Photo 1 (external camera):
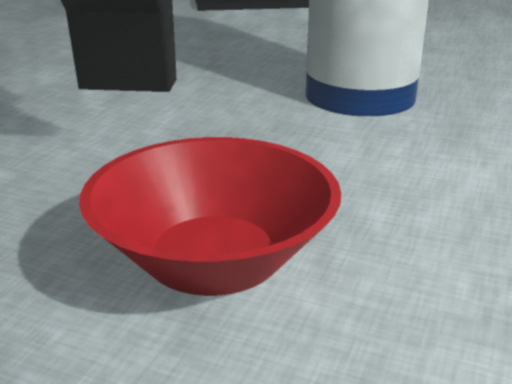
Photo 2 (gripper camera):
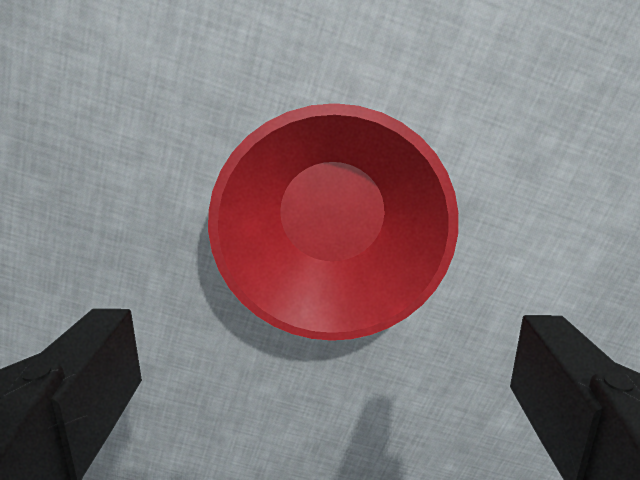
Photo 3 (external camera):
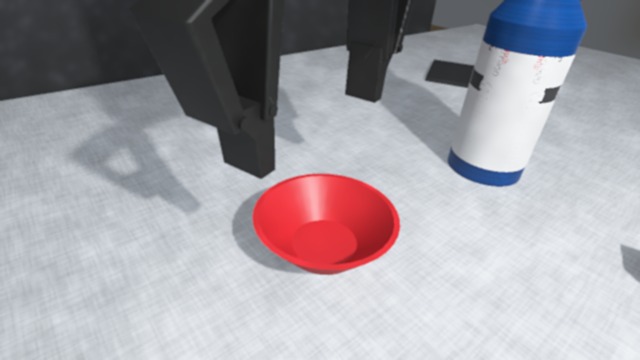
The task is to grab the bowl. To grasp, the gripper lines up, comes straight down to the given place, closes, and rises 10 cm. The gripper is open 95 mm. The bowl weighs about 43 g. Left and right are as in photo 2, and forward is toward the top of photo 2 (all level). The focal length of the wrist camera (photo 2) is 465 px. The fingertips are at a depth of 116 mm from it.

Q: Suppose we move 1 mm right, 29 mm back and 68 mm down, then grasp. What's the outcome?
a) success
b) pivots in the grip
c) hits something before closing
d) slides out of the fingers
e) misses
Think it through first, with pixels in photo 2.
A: Open fingertips: [212, 312] and [444, 316]
Their height above the table: 13 mm
Way in: clear.
The fingers overlap it by 14 mm from their tips.
They meet a corner or a slope.
That's too steep for friction to hold.
Answer: d

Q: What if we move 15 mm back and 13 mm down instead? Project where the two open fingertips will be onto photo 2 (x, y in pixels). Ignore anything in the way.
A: [161, 364] and [490, 370]

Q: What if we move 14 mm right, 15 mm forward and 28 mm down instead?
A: [214, 249] and [537, 253]

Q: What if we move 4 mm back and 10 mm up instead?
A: [122, 384] and [529, 391]

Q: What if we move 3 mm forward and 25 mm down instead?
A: [167, 290] and [486, 294]
